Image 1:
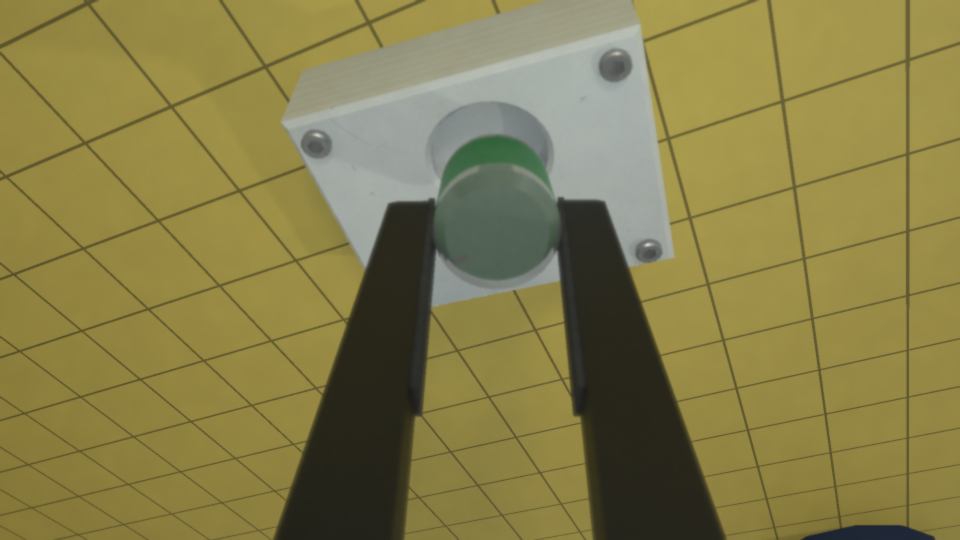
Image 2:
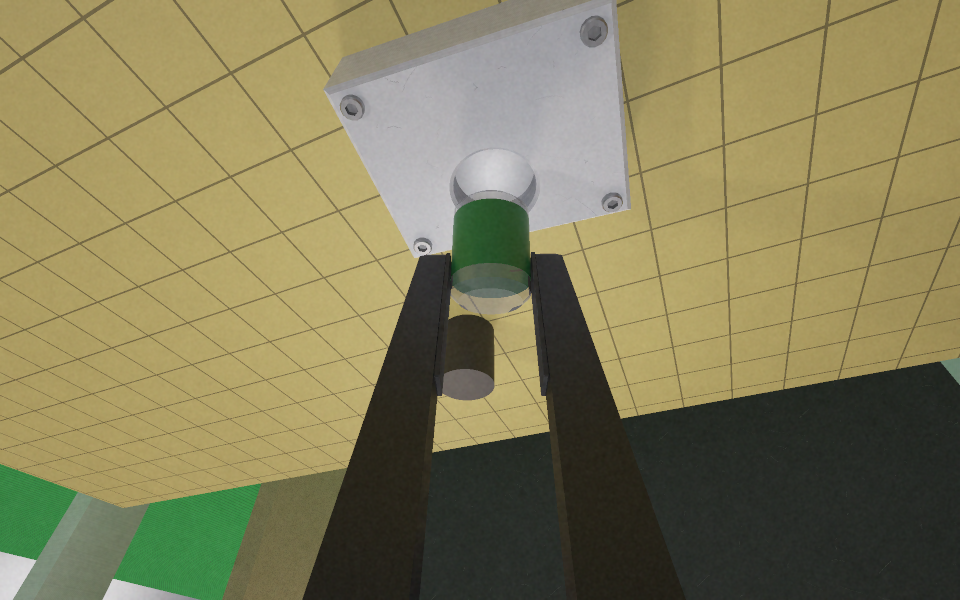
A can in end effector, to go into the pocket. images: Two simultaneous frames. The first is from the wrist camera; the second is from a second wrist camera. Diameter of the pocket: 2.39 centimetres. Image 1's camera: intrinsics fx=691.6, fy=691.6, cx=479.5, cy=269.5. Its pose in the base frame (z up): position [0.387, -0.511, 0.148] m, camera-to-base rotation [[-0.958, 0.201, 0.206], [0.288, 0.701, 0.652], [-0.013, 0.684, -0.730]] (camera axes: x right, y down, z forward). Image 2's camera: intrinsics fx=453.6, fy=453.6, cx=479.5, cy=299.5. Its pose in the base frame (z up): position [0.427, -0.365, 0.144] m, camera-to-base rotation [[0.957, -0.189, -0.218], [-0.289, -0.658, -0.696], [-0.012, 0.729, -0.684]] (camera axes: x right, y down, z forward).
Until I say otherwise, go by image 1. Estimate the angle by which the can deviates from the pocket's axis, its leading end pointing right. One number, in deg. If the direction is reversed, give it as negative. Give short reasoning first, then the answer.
Leading end at (494, 183)
20 mm back along its center line: (496, 218)
If it were straight, that would be at (494, 253)
The difference has a component of 1.3 px right
At about 5.97 px/mm, that's 1.3 / 5.97 = 0.2 mm
Its tail end leans asin(0.2 / 20) = 1° that way, so its leading end points left
Answer: -1

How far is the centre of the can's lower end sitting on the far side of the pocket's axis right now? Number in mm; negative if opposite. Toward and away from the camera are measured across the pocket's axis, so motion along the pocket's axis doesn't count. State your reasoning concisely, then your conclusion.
Image 1: leading end at (494, 183), pocket at (489, 158)
Image 2: leading end at (491, 208), pocket at (494, 189)
Let g be the gap along the axis, d the offset away from image 1's camera, and s the offset to the right in image 1
s ≈ 1.0 mm
In image 1 it looks 4.7 mm out along the axis: 0.56 g + 0.83 d - 0.01 s = 4.7
In image 2 it looks 5.0 mm out along the axis: 0.55 g - 0.84 d - 0.02 s = 5.0
Solving: g = 8.8 mm, d = -0.2 mm
Answer: -0.2

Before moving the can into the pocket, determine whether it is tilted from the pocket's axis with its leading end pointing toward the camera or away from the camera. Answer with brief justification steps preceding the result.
If it were straight, the can would be seen about 36° from end-on
It's seen about 17° from end-on
Its tail end leans 36 - 17 = 19° toward the camera, so its leading end points away from the camera
Answer: Away
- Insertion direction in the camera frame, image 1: [0.01, -0.68, 0.73]
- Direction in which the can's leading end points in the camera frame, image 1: [0.01, -0.40, 0.92]
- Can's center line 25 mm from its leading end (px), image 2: (490, 291)
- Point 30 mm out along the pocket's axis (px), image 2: (496, 259)
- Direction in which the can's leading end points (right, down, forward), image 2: [0.02, -0.92, 0.40]
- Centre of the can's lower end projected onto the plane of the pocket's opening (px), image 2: (491, 190)
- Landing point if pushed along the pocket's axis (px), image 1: (494, 157)
